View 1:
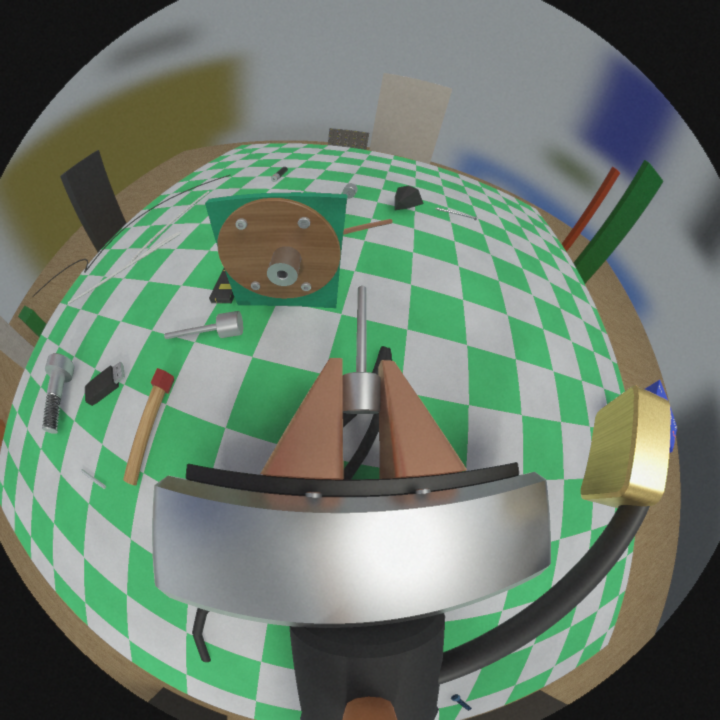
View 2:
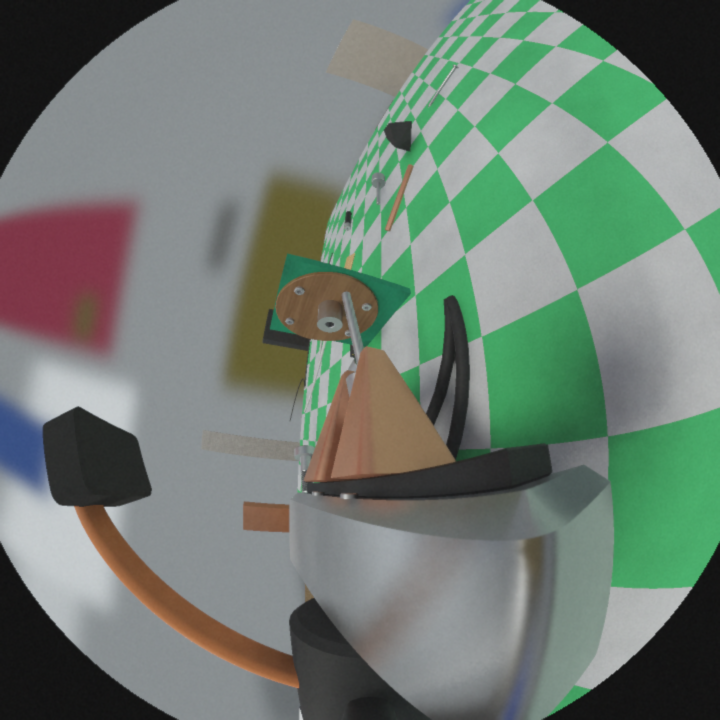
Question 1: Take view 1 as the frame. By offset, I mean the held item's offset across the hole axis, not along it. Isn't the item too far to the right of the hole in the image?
Yes
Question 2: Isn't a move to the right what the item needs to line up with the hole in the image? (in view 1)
No
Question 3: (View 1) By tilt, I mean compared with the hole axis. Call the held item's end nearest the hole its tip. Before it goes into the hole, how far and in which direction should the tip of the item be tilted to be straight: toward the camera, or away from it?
11° away from the camera
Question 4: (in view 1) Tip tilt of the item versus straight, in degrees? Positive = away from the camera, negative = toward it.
-11°
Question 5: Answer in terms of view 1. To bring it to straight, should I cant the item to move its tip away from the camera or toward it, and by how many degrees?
Tip away from the camera, 11°
